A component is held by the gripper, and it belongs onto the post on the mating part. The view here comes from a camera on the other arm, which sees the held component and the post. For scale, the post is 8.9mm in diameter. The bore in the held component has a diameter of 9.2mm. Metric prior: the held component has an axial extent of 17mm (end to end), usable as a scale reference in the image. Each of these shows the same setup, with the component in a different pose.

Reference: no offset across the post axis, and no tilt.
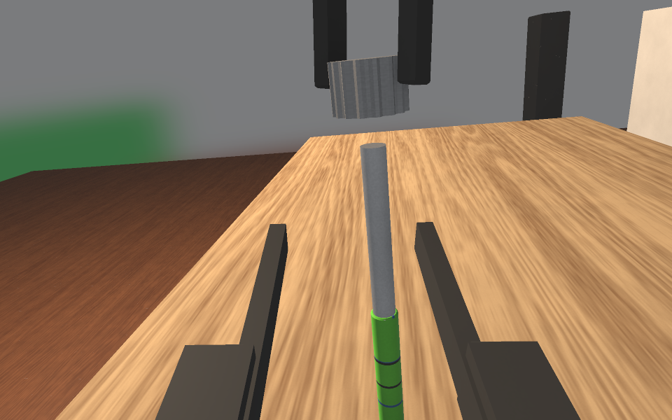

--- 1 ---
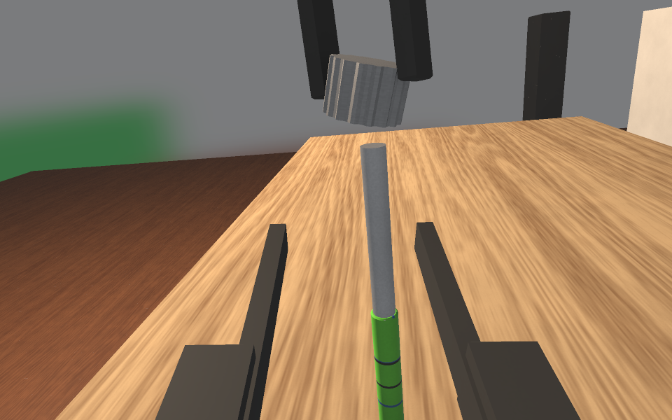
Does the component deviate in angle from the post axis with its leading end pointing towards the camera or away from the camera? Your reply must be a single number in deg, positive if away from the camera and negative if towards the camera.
+4

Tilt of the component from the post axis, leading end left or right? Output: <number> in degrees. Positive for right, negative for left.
-14

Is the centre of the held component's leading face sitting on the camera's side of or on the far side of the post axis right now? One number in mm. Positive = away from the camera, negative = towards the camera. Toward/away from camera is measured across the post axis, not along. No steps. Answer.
-5.4
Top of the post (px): [372, 145]
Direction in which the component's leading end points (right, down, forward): [-0.14, 0.90, 0.42]

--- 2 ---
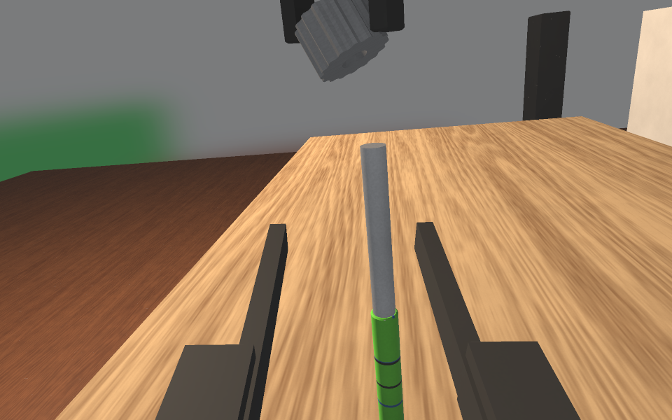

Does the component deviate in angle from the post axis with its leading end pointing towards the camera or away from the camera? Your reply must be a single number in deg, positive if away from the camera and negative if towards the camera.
-19

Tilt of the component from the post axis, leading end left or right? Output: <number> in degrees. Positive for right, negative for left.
+25

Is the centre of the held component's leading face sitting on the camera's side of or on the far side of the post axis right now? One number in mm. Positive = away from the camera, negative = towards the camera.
+2.4
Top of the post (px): [372, 145]
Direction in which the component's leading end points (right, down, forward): [0.49, 0.87, -0.01]

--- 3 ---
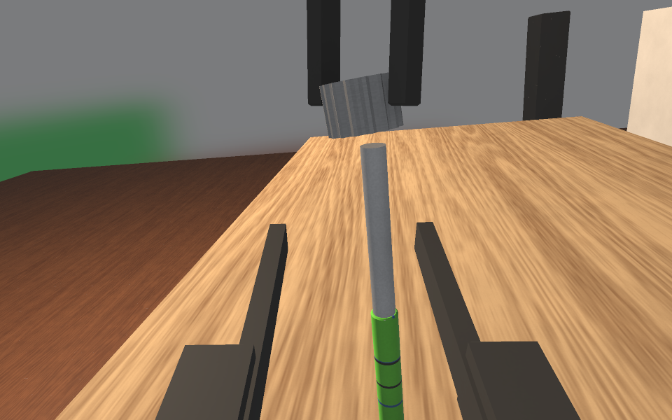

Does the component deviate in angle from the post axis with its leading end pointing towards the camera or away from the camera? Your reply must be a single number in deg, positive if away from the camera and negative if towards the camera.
-5

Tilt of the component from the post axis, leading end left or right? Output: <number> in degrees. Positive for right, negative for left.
+5

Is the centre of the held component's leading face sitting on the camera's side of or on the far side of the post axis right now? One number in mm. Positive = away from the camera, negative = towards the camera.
-0.3
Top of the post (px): [372, 145]
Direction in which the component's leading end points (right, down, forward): [0.18, 0.95, 0.25]

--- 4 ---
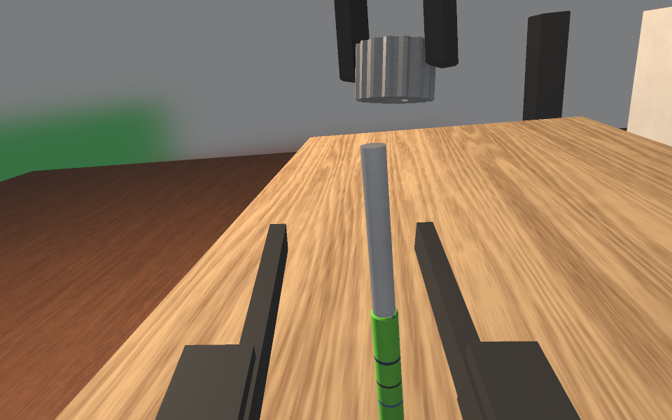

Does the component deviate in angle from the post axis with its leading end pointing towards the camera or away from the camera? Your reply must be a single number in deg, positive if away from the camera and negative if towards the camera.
-11

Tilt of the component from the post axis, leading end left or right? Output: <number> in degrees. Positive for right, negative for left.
-5

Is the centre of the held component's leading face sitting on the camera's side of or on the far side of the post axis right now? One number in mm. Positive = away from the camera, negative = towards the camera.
-1.2
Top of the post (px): [372, 145]
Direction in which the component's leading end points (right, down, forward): [-0.01, 0.99, 0.16]

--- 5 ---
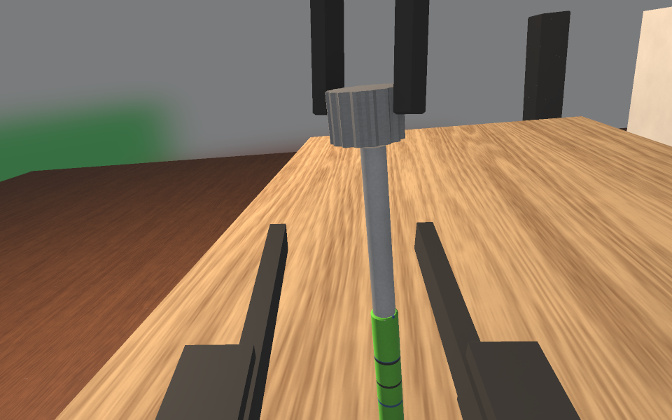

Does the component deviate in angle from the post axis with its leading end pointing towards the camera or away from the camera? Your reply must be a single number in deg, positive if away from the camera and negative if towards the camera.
0

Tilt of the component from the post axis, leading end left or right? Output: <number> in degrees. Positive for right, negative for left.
0
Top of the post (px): [372, 145]
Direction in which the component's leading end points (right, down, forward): [0.10, 0.93, 0.34]

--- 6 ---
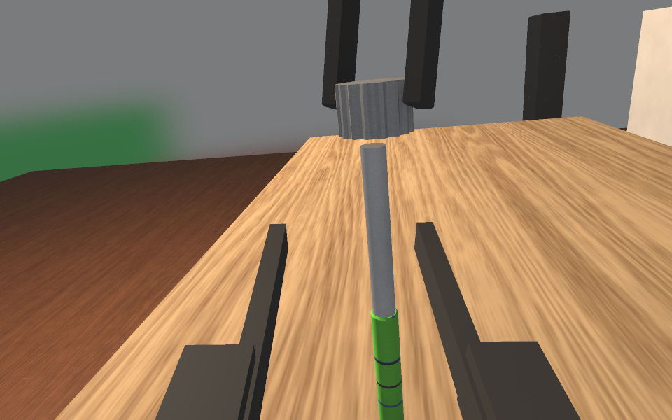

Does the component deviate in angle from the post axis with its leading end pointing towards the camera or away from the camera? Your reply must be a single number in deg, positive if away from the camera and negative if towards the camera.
-1

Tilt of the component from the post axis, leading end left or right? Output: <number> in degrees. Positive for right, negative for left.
0

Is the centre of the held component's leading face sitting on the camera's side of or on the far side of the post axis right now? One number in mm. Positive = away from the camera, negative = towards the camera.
+2.0
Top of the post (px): [372, 145]
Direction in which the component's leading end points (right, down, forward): [0.09, 0.94, 0.33]

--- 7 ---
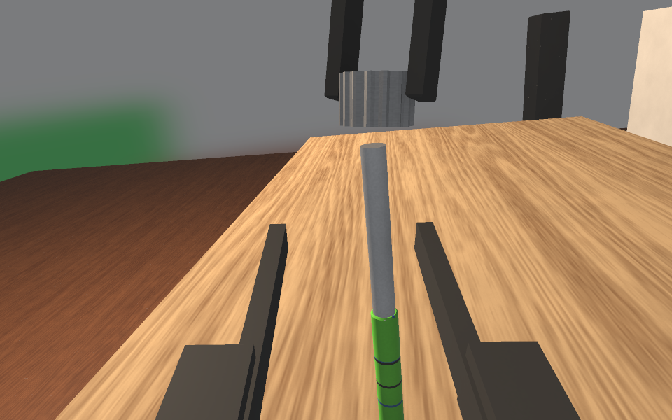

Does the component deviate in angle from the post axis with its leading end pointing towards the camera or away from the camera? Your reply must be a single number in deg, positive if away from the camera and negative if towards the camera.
-6

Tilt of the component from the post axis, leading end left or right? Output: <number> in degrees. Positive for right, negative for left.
-5

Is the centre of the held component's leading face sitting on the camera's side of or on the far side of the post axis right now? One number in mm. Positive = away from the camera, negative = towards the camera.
+3.1
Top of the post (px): [372, 145]
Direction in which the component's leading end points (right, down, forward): [0.00, 0.97, 0.25]
